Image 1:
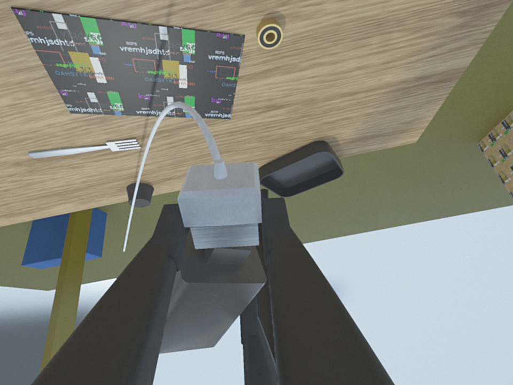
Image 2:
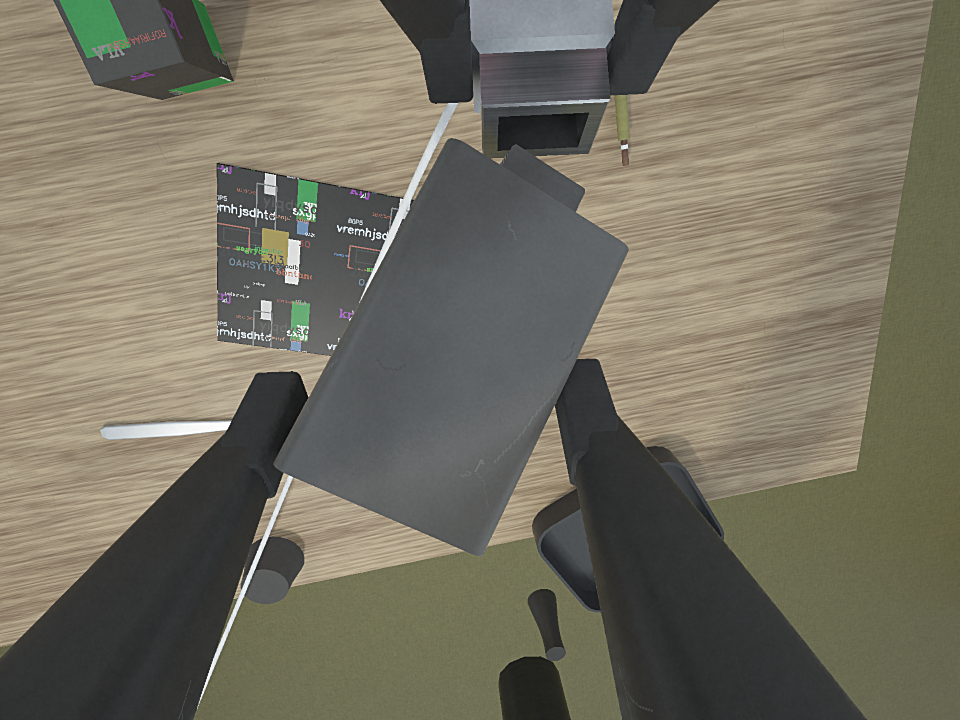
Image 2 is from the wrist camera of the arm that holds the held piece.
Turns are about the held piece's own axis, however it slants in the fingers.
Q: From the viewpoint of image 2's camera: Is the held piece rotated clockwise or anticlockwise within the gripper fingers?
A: clockwise

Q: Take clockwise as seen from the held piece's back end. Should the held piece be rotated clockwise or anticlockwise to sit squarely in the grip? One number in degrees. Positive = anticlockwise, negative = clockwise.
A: 16

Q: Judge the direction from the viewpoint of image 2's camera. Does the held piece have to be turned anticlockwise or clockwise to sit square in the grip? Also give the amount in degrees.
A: anticlockwise, 16°
